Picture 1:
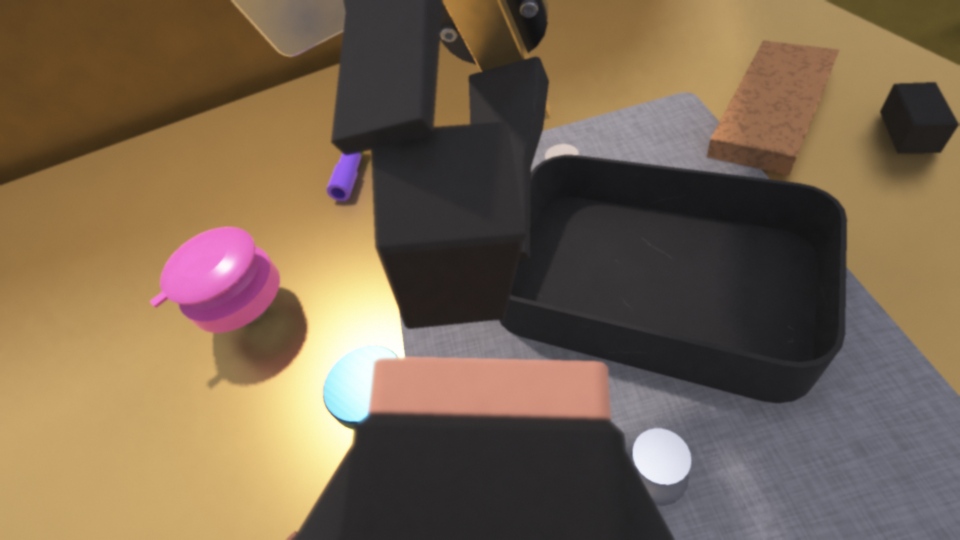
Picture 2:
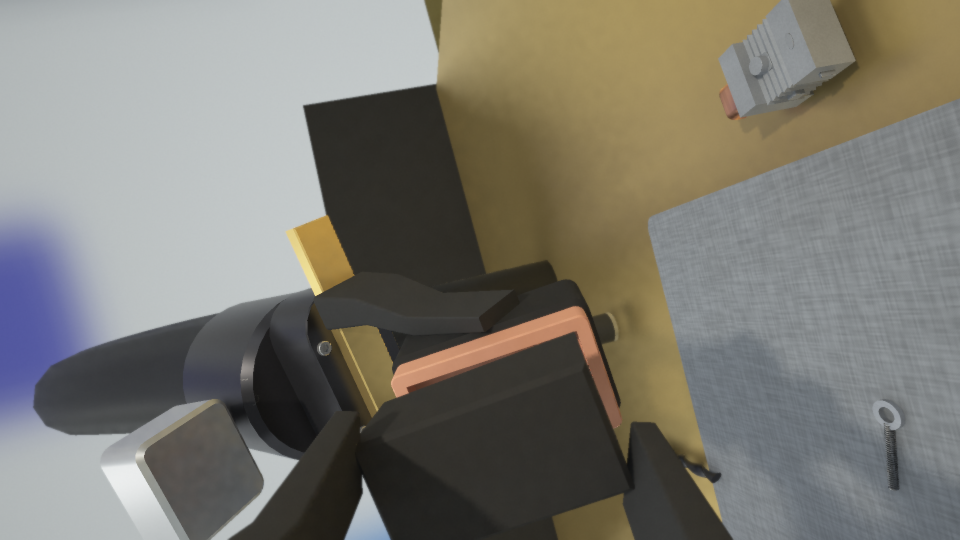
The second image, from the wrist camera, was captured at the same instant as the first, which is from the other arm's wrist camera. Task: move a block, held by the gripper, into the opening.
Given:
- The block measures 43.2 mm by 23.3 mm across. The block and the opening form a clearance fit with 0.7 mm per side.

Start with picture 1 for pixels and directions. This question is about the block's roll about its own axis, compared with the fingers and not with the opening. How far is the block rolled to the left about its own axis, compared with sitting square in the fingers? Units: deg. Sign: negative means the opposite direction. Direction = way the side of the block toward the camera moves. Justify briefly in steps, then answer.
Across its leading end, its midline runs from [398, 299] to [509, 288]
Square in the fingers, that would run from [405, 305] to [506, 280]
So it's rolled about 24° to the right
So: -24
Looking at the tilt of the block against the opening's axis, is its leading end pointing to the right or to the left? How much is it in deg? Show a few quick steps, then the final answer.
Leading end at [454, 293]
20 mm back along its center line: [445, 203]
If it were straight, that would be at [458, 202]
The difference has a component of 13.7 px to the left
At about 4.84 px/mm, that's 13.7 / 4.84 = 2.8 mm
Its rear end leans asin(2.8 / 20) = 8° that way, so its leading end points to the right
So: 8° right
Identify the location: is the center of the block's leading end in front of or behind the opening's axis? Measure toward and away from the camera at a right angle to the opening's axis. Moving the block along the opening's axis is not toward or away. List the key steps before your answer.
Picture 1: leading end at [454, 293], opening at [489, 391]
Picture 2: leading end at [497, 416], opening at [506, 402]
Let g be the gap along the axis, d the offset away from picture 1's camera, and s the offset to the right in picture 1
s ≈ -7.1 mm
In picture 1 it looks 18.1 mm out along the axis: 0.99 g - 0.16 d - 0.01 s = 18.1
In picture 2 it looks -1.9 mm across the axis (right is positive): 0.93 d + 0.36 s = -1.9
Solving: g = 18.3 mm, d = 0.7 mm
So: Behind
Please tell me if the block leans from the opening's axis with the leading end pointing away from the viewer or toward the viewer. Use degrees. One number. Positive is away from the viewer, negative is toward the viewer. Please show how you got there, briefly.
Leading end at [454, 293]
20 mm back along its center line: [445, 203]
If it were straight, that would be at [458, 202]
The difference has a component of 0.1 px toward the viewer
At about 2.44 px/mm, that's 0.1 / 2.44 = 0.0 mm
Its rear end leans asin(0.0 / 20) = 0° that way
So: 0
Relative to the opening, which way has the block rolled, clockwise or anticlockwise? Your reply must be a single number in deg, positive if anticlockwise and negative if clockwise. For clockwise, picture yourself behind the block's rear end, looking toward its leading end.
2
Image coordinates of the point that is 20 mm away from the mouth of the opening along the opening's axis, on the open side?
[491, 286]
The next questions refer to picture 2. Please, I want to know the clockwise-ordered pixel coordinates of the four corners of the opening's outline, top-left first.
[406, 387], [576, 330], [607, 418], [442, 468]
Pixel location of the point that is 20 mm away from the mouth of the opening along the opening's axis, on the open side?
[507, 448]
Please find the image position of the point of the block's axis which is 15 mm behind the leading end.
[492, 448]
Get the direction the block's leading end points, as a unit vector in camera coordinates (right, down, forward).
[0.09, -0.11, 0.99]
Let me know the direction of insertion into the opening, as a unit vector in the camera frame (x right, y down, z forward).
[0.04, -0.24, 0.97]
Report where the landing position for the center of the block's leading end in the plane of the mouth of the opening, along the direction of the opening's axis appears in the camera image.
[498, 377]
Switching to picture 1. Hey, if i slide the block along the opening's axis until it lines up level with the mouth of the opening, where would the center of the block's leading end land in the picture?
[449, 390]
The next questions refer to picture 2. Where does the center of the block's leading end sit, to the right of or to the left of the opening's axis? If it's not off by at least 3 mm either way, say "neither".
neither
